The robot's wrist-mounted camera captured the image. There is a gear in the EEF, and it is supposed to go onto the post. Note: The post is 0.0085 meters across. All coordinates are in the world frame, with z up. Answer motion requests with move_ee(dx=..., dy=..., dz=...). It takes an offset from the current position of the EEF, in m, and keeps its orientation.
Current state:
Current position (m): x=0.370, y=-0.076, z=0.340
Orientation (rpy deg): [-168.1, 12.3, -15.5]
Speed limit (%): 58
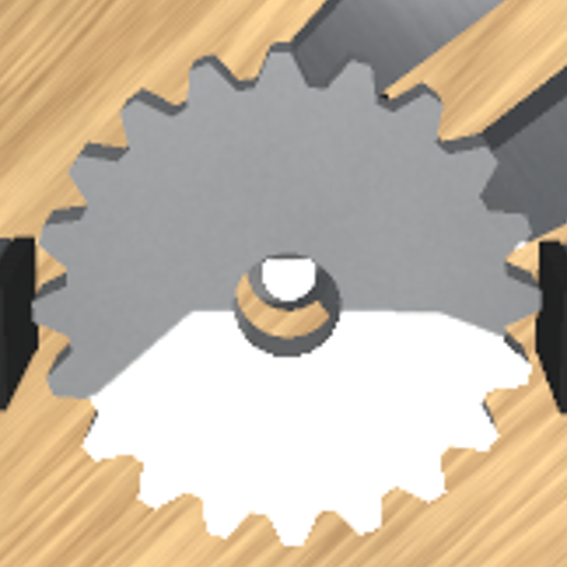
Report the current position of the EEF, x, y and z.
x=0.370, y=-0.076, z=0.340
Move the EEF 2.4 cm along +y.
move_ee(dx=0.000, dy=0.024, dz=0.000)
